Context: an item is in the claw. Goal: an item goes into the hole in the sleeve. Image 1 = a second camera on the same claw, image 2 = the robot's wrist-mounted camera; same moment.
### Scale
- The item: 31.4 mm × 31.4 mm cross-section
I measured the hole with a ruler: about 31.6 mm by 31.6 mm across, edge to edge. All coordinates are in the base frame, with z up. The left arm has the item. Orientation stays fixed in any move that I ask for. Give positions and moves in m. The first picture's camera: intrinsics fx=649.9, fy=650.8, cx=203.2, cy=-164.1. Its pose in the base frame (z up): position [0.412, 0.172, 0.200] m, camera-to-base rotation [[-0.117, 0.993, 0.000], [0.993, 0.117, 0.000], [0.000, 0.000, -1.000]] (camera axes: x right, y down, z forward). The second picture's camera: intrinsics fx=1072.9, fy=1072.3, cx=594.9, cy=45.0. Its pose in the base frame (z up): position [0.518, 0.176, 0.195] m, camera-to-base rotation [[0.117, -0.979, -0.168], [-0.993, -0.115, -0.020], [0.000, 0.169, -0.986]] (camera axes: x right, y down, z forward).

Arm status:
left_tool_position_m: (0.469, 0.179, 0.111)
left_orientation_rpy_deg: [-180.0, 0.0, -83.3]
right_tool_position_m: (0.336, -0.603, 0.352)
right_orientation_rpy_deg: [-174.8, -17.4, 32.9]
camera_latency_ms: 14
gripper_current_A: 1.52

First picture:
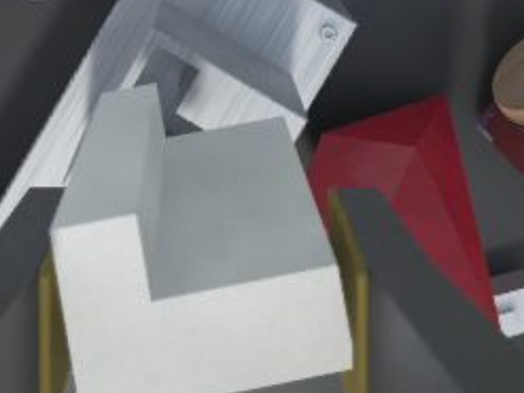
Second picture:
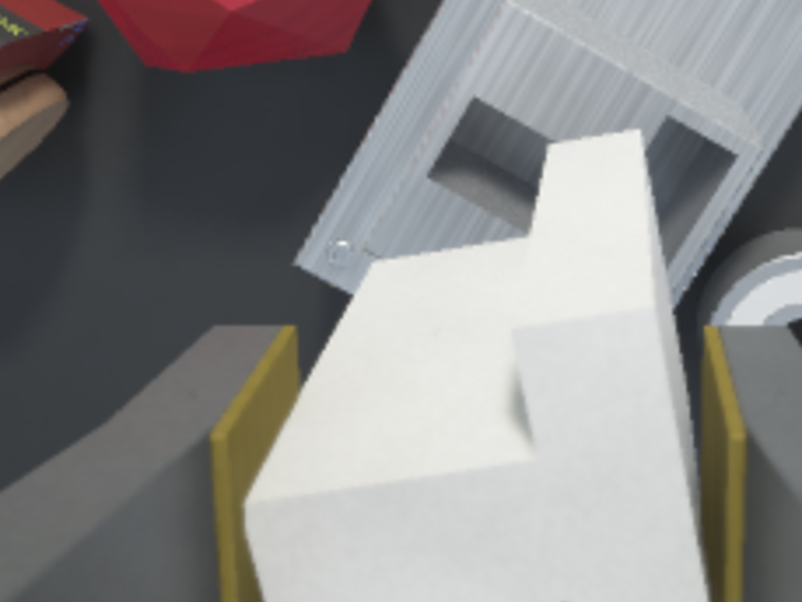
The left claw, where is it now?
(0.469, 0.179, 0.111)
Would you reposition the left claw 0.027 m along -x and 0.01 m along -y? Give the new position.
(0.442, 0.169, 0.111)
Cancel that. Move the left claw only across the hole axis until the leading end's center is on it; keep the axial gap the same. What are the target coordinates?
(0.475, 0.176, 0.111)
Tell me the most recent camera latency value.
14 ms
